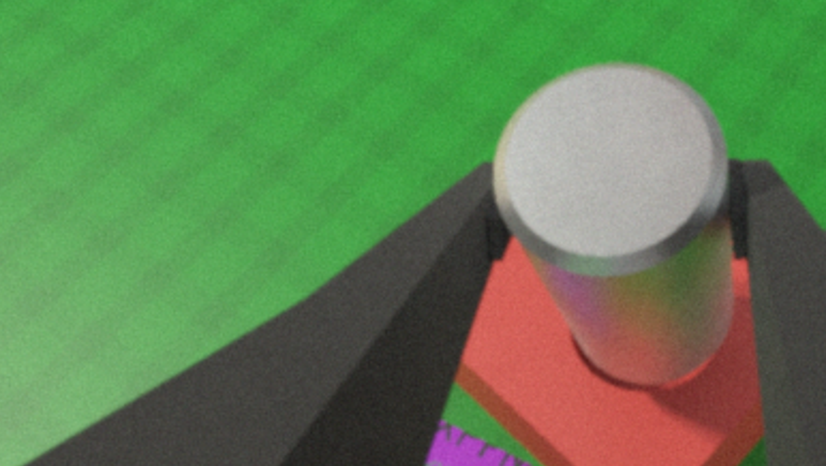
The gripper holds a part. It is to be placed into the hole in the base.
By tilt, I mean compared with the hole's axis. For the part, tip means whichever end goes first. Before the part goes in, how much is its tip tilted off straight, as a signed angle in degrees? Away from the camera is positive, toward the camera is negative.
+10°
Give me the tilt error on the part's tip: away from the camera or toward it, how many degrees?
Away from the camera, 10°
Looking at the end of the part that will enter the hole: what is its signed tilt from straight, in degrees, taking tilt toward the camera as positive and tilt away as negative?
-10°
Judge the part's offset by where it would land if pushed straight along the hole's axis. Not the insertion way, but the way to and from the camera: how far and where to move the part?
3 mm farther from the camera
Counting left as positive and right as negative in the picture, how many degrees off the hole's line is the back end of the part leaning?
4°
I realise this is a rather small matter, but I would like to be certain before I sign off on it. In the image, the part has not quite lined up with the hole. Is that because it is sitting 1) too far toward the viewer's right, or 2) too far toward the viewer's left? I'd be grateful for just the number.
1
